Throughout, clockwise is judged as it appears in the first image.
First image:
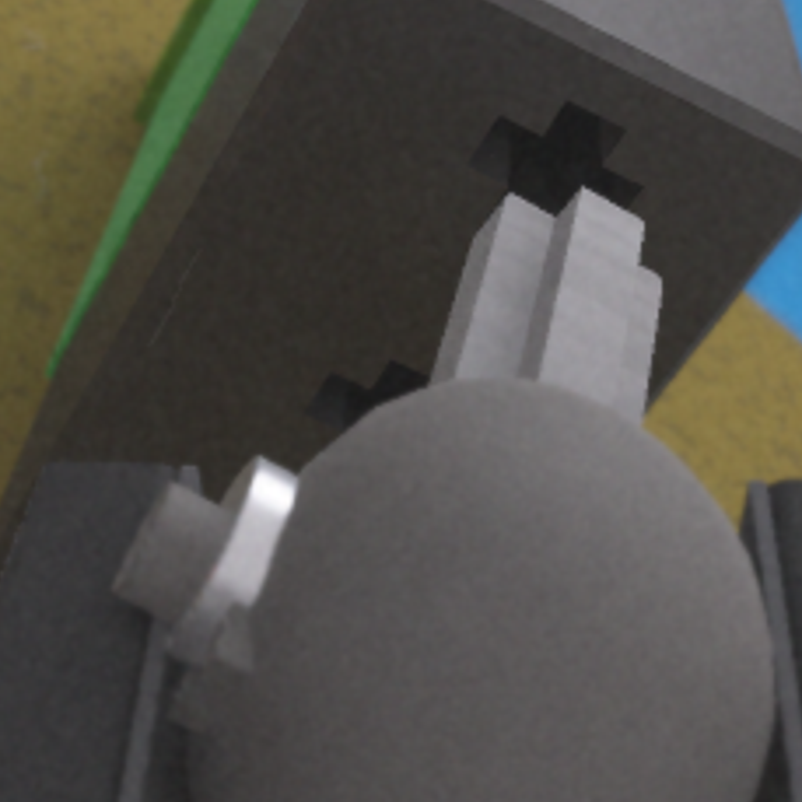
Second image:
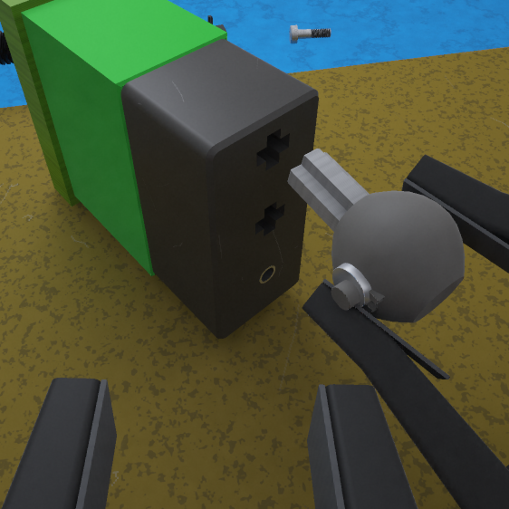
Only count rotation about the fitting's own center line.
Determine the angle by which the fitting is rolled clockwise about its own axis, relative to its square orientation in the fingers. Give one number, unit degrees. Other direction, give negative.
27

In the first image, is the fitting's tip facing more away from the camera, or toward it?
Away
